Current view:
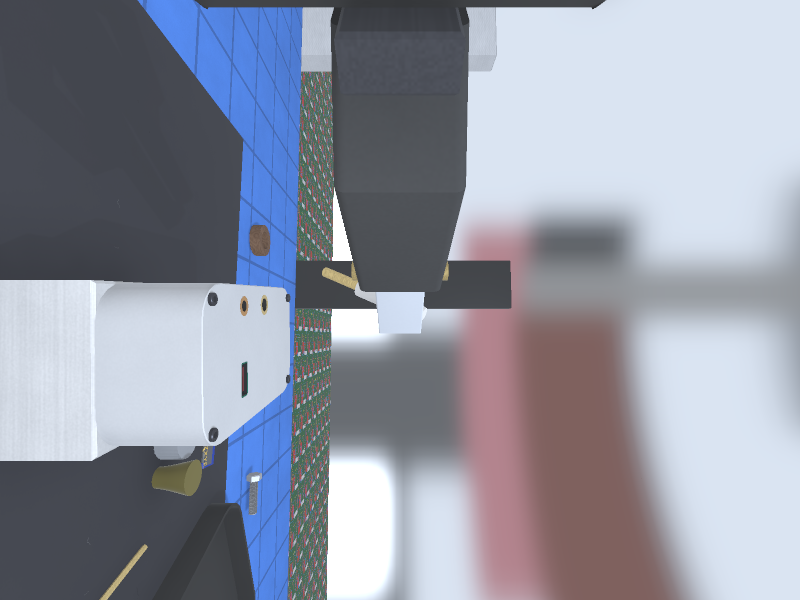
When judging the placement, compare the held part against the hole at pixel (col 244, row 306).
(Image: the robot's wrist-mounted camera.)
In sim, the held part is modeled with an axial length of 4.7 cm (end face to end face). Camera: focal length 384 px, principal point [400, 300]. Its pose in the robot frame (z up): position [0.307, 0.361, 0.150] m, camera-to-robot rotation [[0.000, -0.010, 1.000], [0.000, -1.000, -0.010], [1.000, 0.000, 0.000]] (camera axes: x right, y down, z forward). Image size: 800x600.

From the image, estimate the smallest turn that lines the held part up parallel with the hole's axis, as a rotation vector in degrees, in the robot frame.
[-22, 20, 0]
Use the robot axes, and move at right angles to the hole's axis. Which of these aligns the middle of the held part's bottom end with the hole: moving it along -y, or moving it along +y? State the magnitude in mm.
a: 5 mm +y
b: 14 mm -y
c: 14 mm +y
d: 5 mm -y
b
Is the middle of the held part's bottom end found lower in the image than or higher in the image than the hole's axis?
higher
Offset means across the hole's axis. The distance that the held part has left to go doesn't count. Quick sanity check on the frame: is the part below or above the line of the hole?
Above
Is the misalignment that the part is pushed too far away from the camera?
Yes
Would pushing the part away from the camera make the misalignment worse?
Yes
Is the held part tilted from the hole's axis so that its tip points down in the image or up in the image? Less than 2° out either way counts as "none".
up
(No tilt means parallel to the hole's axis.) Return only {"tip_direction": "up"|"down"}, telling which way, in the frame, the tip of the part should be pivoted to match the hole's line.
{"tip_direction": "down"}
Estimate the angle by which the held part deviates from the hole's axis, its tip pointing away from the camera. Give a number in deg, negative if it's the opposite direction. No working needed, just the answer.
21
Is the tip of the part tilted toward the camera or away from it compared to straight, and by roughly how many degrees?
Away from the camera, 21°
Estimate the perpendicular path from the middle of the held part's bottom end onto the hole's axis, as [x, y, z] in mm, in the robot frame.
[-7.7, -14.2, 0.0]
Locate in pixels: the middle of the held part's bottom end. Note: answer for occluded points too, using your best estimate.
[323, 271]
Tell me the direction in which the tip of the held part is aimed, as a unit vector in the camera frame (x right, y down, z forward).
[-0.87, -0.37, 0.33]
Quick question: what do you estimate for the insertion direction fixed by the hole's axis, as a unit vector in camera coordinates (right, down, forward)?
[-1.00, 0.00, 0.00]
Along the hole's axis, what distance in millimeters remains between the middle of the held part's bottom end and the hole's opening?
30 mm
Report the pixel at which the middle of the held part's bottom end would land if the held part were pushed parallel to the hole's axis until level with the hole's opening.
[251, 271]
